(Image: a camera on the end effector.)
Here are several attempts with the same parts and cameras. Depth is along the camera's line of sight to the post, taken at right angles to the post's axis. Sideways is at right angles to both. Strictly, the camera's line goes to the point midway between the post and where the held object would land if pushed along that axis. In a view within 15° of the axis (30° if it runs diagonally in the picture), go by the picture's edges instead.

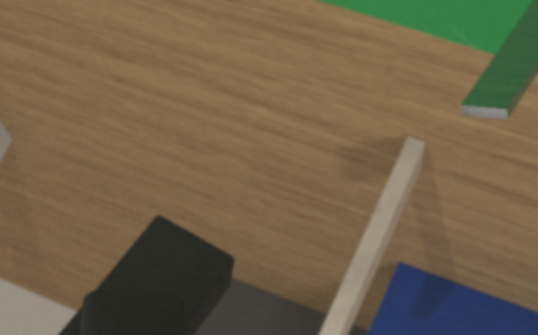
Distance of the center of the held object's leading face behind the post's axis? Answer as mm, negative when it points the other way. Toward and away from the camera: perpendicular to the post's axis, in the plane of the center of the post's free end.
15.6
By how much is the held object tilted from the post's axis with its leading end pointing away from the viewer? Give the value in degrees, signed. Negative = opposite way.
0.0
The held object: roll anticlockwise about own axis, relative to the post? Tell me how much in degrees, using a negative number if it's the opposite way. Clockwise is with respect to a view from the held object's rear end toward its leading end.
-27.3
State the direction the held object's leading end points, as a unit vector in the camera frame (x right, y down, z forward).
[0.57, -0.72, 0.40]
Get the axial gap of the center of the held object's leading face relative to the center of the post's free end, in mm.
27.9 mm

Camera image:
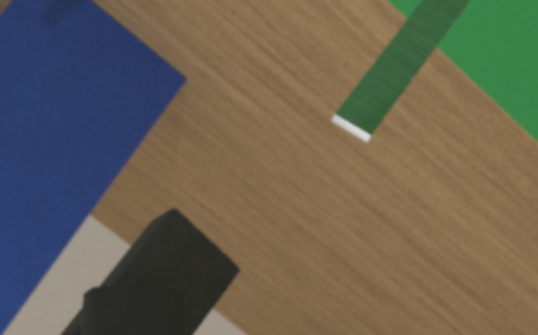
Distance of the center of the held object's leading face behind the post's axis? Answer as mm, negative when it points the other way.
-0.5
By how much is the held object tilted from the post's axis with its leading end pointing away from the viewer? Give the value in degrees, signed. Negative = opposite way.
-2.4
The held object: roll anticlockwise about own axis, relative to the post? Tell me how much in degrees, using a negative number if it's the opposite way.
-22.4
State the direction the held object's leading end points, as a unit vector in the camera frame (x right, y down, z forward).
[0.58, -0.73, 0.36]
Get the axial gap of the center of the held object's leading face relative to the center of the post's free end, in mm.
27.7 mm

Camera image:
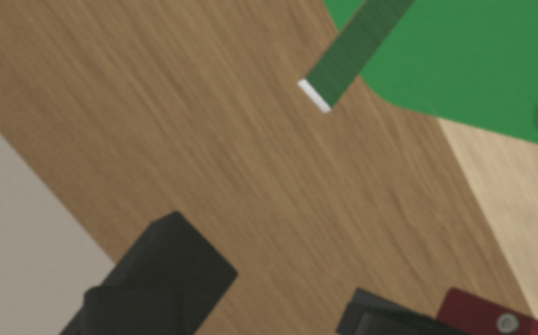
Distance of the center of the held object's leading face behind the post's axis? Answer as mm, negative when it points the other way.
0.0
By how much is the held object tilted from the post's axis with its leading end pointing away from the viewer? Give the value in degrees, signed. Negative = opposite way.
0.2
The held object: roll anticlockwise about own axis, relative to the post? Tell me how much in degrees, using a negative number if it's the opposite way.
0.0
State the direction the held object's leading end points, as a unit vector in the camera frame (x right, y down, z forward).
[0.57, -0.71, 0.40]
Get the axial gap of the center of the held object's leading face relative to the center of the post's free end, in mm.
28.6 mm

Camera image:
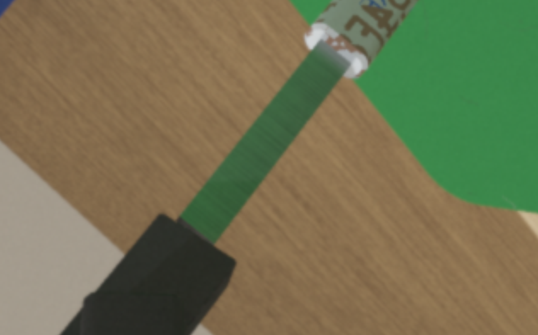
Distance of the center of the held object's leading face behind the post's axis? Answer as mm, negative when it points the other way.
0.0
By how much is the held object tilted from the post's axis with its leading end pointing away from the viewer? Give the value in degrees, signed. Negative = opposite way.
-0.2
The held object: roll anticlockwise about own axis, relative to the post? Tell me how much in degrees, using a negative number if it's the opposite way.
13.1
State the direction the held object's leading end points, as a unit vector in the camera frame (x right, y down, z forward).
[0.57, -0.72, 0.40]
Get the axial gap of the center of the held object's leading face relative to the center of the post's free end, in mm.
1.8 mm

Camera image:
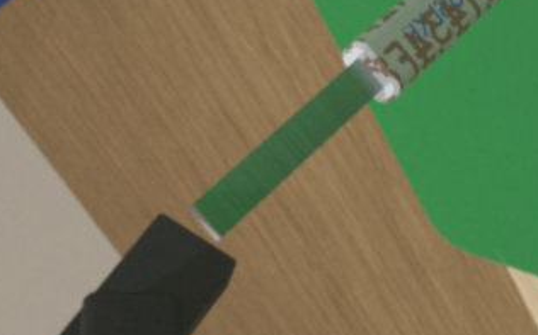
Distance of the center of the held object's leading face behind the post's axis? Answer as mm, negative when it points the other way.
-0.4
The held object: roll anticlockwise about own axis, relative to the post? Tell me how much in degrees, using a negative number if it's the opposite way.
18.6
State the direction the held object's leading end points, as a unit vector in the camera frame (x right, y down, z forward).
[0.57, -0.72, 0.40]
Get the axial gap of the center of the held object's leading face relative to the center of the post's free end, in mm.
3.7 mm

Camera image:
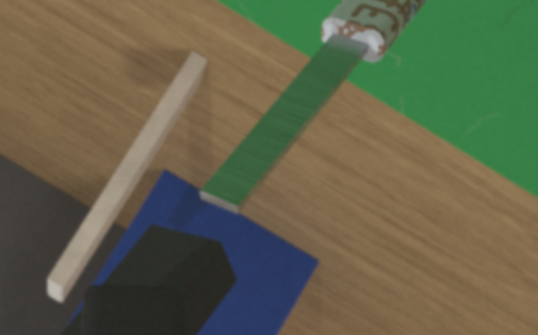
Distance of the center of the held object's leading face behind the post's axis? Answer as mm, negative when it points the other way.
0.1
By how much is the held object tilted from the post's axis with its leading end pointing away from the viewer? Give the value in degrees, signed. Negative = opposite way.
-3.2
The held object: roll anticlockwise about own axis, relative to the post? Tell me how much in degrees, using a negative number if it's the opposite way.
15.6
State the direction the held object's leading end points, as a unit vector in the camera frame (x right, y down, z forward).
[0.57, -0.72, 0.40]
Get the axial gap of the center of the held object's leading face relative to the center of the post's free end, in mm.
7.7 mm

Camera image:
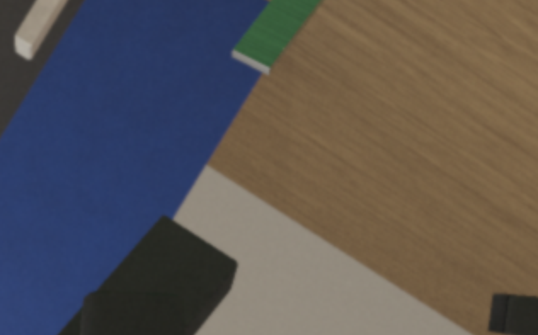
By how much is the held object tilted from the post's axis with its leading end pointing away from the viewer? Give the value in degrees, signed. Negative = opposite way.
6.8
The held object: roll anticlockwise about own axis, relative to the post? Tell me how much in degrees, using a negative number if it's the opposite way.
-2.6
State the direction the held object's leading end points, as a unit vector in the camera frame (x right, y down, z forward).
[0.60, -0.70, 0.40]
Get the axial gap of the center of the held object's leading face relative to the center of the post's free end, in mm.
25.1 mm

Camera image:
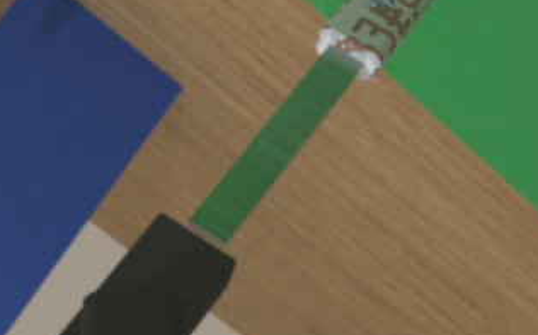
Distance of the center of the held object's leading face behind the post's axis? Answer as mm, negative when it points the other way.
0.0
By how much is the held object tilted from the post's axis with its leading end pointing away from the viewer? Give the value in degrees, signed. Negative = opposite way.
0.0
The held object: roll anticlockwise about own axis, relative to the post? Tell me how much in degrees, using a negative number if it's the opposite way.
0.0
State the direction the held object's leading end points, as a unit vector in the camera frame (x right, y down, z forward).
[0.57, -0.72, 0.40]
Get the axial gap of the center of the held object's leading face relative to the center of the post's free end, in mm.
2.5 mm
